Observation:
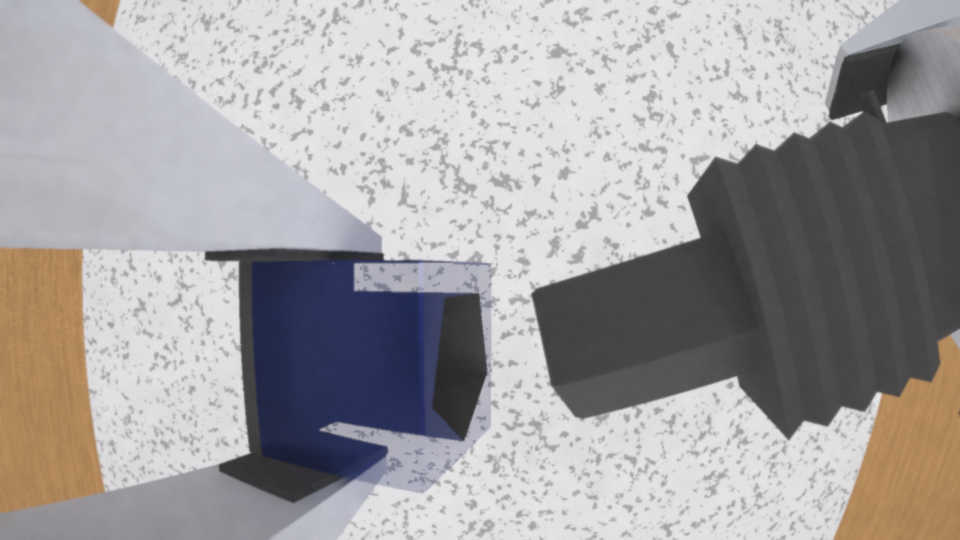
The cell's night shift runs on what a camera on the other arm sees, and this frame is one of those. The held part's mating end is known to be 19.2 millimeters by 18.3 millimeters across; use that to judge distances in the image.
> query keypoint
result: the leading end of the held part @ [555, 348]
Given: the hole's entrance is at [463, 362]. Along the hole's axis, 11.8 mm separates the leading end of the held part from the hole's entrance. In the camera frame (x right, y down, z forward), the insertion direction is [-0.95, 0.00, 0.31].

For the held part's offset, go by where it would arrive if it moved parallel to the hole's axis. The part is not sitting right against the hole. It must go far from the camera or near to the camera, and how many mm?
Near to the camera, by 2 mm.
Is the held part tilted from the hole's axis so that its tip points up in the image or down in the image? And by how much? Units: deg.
down, 17 degrees
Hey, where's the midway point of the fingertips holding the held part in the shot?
[919, 231]
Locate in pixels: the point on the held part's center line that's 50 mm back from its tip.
[897, 238]
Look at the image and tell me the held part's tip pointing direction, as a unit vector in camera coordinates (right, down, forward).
[-0.91, 0.29, 0.28]
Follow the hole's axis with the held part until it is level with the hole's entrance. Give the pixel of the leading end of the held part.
[470, 344]
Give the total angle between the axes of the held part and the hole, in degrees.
17 degrees
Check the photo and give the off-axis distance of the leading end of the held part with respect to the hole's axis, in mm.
3 mm
